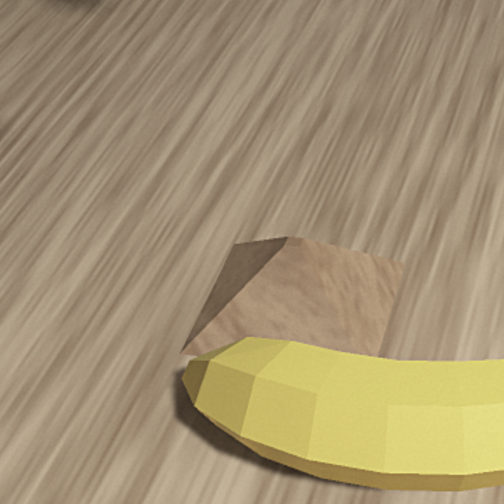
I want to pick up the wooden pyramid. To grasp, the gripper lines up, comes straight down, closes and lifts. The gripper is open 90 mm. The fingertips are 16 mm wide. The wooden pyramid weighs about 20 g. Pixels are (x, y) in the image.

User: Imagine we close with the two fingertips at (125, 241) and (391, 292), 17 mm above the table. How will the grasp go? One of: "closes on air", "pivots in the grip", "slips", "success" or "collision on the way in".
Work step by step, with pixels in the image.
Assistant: Way in: clear.
The fingers overlap it by 8 mm from their tips.
They meet a corner or a slope.
That's too steep for friction to hold.
Answer: slips
